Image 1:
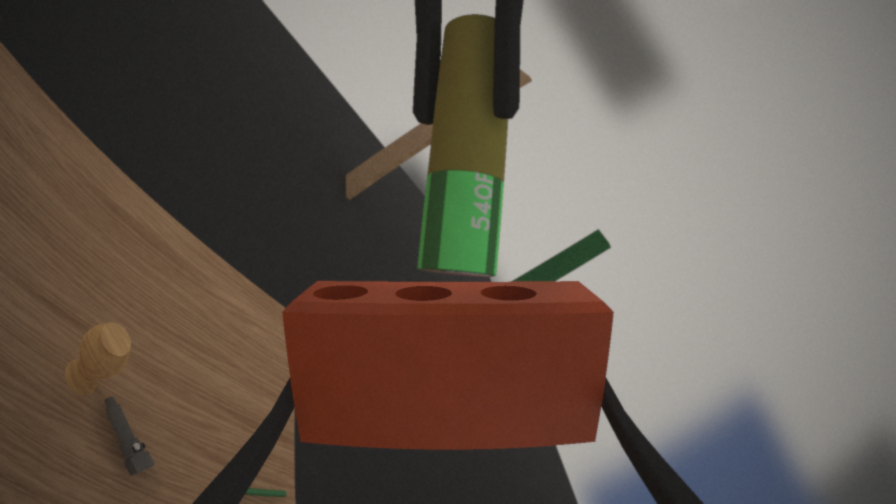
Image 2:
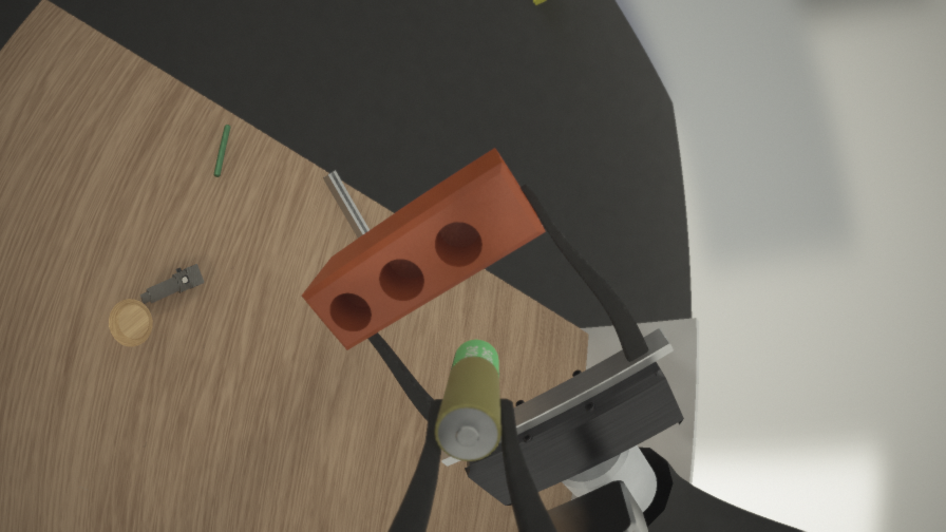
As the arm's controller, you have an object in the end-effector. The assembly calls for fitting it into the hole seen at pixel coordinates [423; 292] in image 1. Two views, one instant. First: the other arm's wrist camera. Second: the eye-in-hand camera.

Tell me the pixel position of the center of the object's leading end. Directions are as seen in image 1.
(456, 273)

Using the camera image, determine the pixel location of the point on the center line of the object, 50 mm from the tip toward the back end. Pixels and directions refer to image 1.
(478, 32)

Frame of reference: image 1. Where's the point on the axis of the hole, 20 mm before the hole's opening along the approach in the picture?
(422, 216)

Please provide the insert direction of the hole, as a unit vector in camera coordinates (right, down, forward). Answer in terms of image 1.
[0.00, 0.99, 0.17]

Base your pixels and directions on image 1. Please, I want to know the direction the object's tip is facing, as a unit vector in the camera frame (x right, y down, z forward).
[-0.10, 0.99, -0.07]

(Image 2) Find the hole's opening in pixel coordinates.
(401, 280)

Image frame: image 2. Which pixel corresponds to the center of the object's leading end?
(476, 360)

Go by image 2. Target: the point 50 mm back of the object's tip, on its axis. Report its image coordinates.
(467, 434)

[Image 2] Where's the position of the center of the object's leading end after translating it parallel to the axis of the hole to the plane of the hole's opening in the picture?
(475, 340)

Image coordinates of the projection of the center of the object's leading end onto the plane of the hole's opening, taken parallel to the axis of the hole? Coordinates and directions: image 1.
(456, 337)

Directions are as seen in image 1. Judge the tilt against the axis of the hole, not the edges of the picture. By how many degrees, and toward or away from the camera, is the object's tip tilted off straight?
13.8 degrees, toward the camera.

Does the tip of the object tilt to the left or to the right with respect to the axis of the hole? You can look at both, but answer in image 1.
Left

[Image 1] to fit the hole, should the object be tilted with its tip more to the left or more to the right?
right

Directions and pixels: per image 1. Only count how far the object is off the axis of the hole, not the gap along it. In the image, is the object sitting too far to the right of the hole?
Yes

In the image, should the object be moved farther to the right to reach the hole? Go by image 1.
No

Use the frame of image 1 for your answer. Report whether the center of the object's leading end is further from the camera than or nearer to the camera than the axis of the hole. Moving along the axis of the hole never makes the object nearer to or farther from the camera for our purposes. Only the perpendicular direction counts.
Nearer

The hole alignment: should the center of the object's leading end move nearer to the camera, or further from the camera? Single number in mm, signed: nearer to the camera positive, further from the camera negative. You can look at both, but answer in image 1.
-32.3

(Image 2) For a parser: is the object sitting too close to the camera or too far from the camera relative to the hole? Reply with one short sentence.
It is too far from the camera.

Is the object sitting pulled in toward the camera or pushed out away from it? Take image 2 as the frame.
Pushed out away from the camera, 18.8 mm.

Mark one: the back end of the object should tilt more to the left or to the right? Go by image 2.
right
